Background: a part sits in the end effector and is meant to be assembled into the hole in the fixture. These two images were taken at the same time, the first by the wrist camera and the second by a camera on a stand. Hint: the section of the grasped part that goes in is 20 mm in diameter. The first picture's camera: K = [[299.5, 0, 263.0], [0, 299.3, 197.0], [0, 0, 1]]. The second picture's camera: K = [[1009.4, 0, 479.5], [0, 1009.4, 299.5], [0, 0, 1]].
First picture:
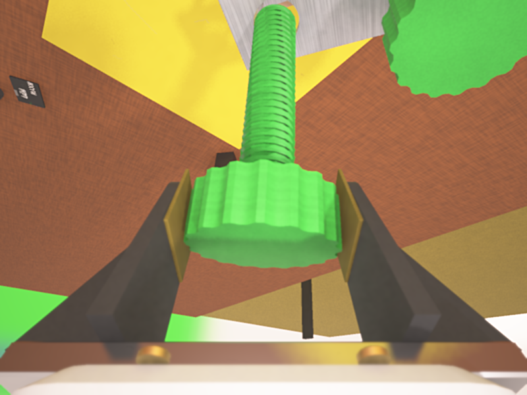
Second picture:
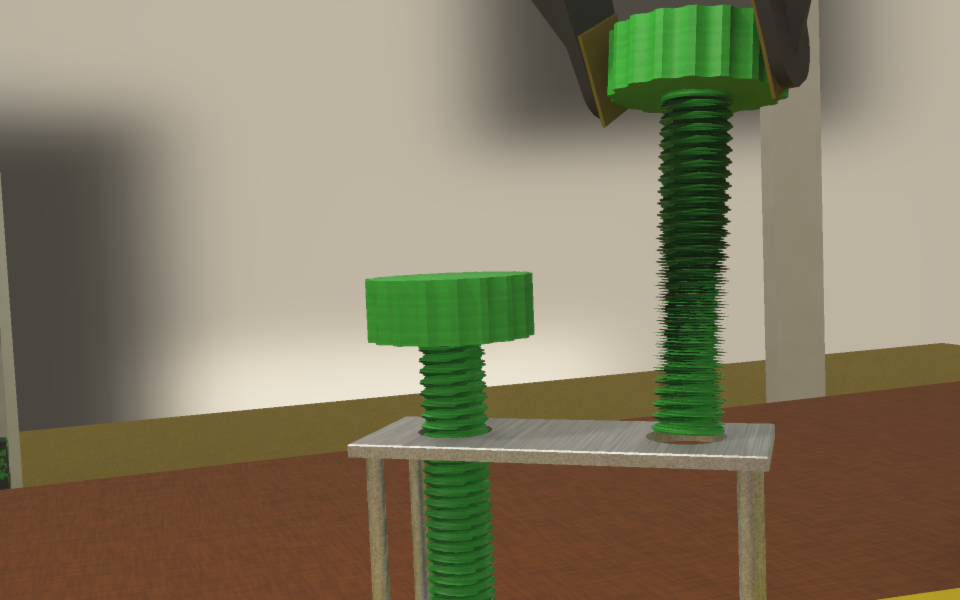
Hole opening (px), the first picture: x=276, y=23
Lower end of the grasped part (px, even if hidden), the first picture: x=275, y=24
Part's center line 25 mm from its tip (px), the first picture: x=272, y=61
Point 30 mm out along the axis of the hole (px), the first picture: x=274, y=61
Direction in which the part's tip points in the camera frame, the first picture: [0.05, -0.90, 0.44]
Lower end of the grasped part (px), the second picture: x=688, y=432
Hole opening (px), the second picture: x=686, y=436
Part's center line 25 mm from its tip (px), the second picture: x=690, y=339
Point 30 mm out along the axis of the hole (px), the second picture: x=683, y=325
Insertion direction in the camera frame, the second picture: [0.04, 1.00, 0.07]
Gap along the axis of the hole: 1.1 mm
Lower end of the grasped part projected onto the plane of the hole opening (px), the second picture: x=688, y=436
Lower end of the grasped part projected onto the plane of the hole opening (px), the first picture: x=275, y=23

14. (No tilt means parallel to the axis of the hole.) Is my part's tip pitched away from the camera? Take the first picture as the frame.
No.

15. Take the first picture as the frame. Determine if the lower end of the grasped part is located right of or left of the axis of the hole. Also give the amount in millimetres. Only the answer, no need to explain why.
0.6 mm left
